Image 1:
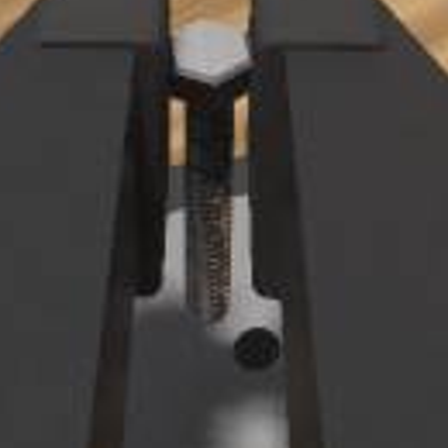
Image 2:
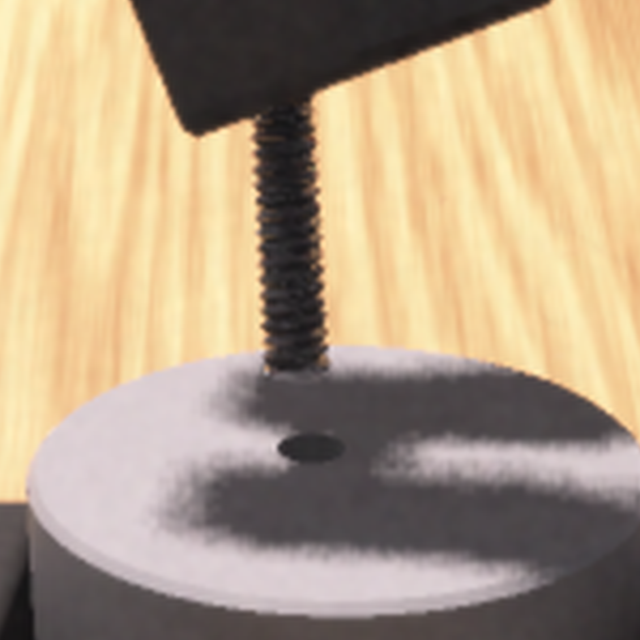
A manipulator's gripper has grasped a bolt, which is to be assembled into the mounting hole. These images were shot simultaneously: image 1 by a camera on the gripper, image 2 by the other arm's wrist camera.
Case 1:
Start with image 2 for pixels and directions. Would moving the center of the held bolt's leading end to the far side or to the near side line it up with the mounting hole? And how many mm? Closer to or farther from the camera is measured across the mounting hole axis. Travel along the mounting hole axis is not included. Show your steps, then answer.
Image 2: tip at [297, 370], mounting hole at [311, 448]
Image 1: tip at [207, 306], mounting hole at [256, 348]
Let g be the gap along the axis, d the offset away from image 2's camera, and s the offset to the right in image 2
s ≈ -0.8 mm
In image 2 it looks 4.5 mm out along the axis: 0.91 g + 0.41 d = 4.5
In image 1 it looks -3.5 mm across the axis (right is positive): 1.0 d + 0.01 s = -3.5
Solving: g = 6.5 mm, d = -3.5 mm
Answer: 3.5 mm to the far side

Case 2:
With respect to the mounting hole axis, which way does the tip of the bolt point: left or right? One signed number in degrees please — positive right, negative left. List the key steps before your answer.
Tip at [297, 370]
10 mm back along its center line: [287, 200]
If it were straight, that would be at [296, 205]
The difference has a component of 8.8 px left
At about 17.68 px/mm, that's 8.8 / 17.68 = 0.5 mm
Its rear end leans asin(0.5 / 10) = 3° that way, so its tip points right
Answer: 3

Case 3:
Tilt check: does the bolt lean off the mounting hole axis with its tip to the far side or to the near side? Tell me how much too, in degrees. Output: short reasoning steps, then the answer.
Tip at [297, 370]
10 mm back along its center line: [287, 200]
If it were straight, that would be at [296, 205]
The difference has a component of 7.1 px to the far side
At about 5.24 px/mm, that's 7.1 / 5.24 = 1.4 mm
Its rear end leans asin(1.4 / 10) = 8° that way, so its tip points to the near side
Answer: 8° to the near side
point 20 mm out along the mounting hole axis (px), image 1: [231, 209]
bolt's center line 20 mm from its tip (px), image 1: [208, 144]
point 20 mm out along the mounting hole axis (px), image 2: [310, 129]
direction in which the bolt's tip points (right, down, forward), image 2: [0.05, 0.98, 0.22]
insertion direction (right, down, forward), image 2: [-0.01, 0.94, 0.34]
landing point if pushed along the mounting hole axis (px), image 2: [297, 472]
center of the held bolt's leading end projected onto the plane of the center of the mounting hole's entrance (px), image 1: [216, 348]
